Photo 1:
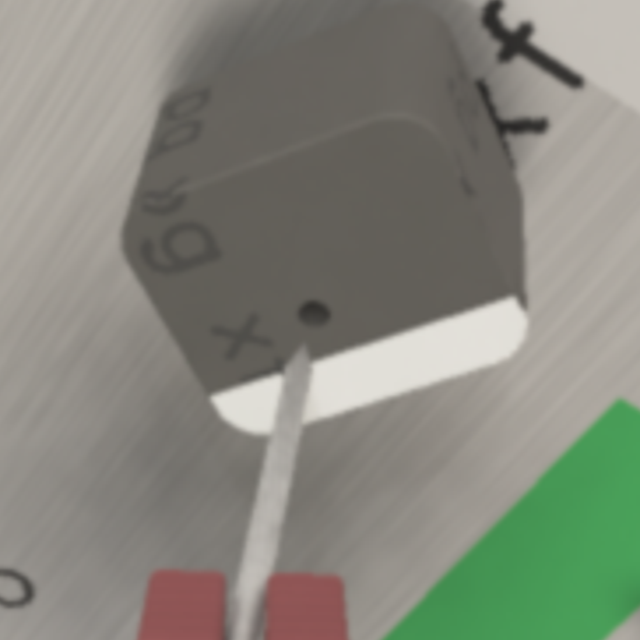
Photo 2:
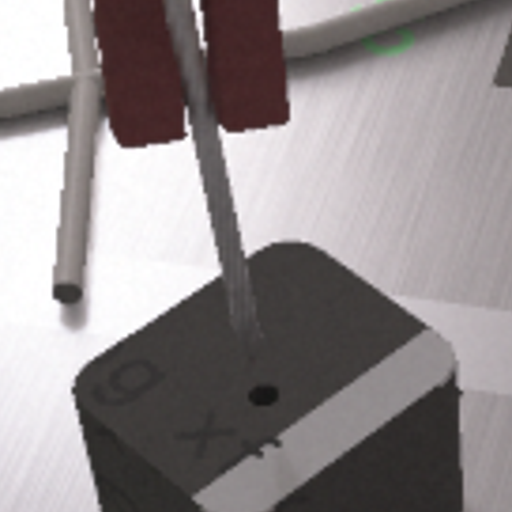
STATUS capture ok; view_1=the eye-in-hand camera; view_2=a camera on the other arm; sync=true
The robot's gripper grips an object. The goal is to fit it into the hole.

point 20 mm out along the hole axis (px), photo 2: [246, 279]
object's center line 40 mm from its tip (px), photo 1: [250, 599]
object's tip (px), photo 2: [253, 361]
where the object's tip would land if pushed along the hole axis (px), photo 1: [308, 314]
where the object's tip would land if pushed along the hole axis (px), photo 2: [259, 397]
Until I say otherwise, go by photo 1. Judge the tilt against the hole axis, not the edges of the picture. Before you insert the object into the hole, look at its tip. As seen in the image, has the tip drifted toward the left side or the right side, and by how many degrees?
The right side, 2 degrees
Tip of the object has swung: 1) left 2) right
2
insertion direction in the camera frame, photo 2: [0.03, 0.68, 0.73]
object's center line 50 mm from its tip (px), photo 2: [187, 50]
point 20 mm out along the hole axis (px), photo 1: [299, 419]
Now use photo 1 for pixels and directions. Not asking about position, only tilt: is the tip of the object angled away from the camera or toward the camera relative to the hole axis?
toward
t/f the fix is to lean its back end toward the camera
true
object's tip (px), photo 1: [303, 346]
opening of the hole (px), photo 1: [313, 314]
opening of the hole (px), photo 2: [263, 395]
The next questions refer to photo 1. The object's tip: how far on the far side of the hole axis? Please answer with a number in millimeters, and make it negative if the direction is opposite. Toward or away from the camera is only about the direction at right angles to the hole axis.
0.1
